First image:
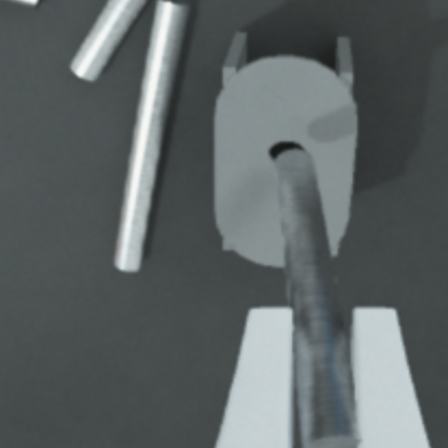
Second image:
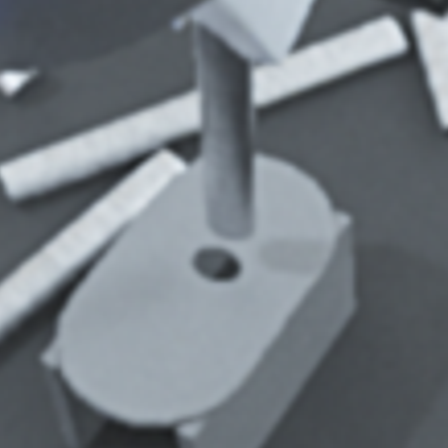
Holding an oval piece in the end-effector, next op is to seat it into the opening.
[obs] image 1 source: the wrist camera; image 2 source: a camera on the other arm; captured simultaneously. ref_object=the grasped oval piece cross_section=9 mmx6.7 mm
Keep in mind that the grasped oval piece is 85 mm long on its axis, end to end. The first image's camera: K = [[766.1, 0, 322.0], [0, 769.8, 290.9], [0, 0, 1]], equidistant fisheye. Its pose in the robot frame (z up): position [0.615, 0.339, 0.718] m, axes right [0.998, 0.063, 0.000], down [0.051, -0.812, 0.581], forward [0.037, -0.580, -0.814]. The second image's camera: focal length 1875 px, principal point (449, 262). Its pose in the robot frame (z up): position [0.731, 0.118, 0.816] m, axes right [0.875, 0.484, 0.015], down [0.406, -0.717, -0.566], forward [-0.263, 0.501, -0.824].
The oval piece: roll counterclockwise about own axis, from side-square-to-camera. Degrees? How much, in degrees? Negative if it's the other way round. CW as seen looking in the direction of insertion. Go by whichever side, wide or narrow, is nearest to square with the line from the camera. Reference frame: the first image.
-6

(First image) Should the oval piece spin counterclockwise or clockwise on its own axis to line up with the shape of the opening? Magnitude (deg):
clockwise, 4°

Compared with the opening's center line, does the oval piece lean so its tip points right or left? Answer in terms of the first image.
left

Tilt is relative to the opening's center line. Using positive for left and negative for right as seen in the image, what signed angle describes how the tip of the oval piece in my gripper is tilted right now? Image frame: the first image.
6°

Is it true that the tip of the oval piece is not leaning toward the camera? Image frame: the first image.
No

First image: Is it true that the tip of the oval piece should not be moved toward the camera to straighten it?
Yes

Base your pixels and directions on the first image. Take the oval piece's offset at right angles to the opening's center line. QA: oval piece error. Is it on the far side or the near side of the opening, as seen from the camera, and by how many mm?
Near side, 2.8 mm

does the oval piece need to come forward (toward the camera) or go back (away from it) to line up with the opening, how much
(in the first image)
back, 2.8 mm
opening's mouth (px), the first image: (287, 154)
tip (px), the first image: (294, 162)
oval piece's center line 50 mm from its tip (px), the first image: (313, 298)
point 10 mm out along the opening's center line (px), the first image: (285, 172)
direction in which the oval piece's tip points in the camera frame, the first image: [-0.09, -0.61, 0.79]
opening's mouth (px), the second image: (216, 264)
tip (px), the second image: (230, 222)
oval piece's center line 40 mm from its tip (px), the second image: (225, 81)
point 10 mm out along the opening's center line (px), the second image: (211, 230)
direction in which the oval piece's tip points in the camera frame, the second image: [-0.08, 0.50, 0.86]
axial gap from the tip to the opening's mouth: 0.0101 m
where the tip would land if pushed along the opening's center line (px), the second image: (235, 257)
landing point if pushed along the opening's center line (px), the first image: (296, 144)
